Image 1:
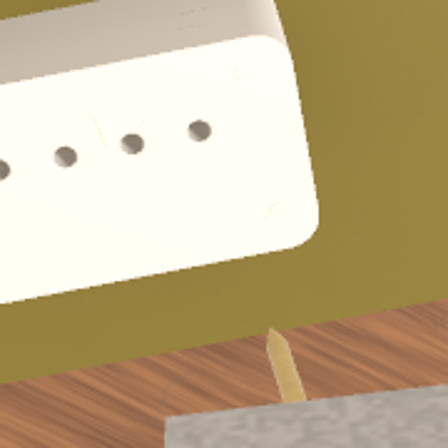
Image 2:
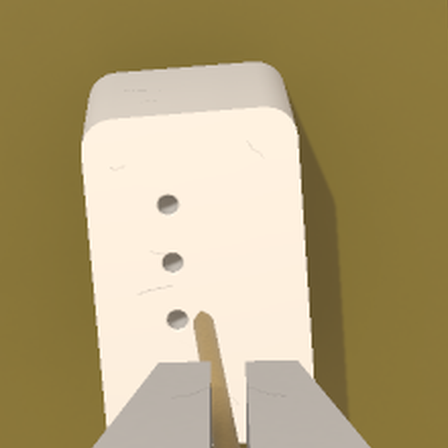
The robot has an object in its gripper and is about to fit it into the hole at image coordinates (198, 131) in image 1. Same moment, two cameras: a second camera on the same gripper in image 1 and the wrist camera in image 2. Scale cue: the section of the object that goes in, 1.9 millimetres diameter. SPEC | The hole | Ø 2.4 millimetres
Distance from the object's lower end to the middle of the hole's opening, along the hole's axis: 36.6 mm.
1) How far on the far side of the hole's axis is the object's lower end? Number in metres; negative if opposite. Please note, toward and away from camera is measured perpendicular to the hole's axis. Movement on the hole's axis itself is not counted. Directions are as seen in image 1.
0.0032
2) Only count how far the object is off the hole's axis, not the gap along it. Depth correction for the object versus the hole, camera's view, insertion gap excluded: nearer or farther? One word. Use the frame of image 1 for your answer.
nearer
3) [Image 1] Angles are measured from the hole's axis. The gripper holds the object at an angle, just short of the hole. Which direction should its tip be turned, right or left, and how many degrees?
Right, 4 degrees
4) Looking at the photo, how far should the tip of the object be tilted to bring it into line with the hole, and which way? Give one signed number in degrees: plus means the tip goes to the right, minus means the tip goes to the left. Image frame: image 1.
4°
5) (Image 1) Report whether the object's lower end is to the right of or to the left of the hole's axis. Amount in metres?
Right, 0.0034 m
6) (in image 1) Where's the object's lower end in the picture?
x=271, y=328
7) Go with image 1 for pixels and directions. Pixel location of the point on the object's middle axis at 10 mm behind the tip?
x=292, y=393
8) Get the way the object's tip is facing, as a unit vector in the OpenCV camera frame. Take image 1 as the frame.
[-0.13, -0.41, 0.90]
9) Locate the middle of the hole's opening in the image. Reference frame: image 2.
x=168, y=205
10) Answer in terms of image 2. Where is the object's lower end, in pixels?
x=201, y=311
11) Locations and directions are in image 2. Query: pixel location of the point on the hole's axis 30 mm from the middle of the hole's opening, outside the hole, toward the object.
x=169, y=317
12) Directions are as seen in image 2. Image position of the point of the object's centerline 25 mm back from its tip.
x=223, y=431
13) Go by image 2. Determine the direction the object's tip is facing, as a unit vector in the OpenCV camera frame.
[-0.07, -0.11, 0.99]
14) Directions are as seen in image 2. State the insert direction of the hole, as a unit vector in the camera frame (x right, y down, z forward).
[-0.03, -0.18, 0.98]
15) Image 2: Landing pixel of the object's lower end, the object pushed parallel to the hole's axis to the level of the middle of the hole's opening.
x=193, y=175
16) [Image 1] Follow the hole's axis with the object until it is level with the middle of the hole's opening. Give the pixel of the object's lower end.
x=235, y=152
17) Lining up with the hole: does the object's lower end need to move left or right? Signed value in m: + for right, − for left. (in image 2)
-0.0031
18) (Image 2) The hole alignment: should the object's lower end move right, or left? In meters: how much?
Left, 0.0031 m
